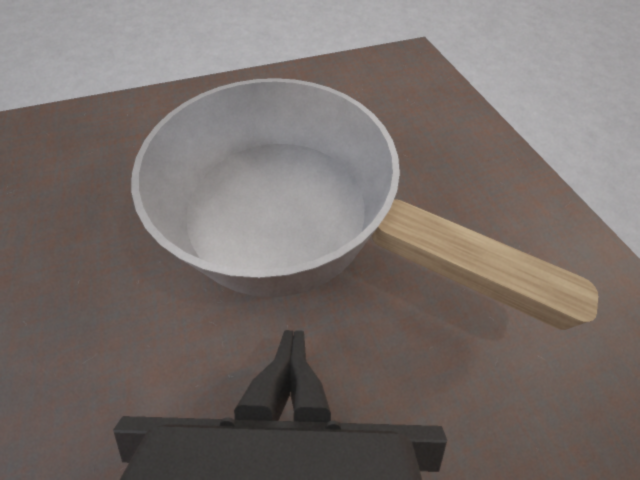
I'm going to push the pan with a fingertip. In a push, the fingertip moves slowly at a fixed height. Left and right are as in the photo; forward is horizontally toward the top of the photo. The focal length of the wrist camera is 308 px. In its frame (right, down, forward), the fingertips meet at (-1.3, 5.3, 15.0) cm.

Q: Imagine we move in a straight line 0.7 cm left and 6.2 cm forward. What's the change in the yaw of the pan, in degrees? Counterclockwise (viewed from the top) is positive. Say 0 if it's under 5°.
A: 0

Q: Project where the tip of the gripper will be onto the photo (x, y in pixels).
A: (286, 238)

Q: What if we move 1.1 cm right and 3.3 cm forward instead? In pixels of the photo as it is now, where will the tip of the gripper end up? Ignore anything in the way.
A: (316, 285)

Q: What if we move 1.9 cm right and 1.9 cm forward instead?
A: (332, 310)

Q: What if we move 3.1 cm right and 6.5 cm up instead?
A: (384, 308)

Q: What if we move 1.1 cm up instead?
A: (292, 344)

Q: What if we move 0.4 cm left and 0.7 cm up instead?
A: (284, 346)

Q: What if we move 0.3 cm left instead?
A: (287, 348)
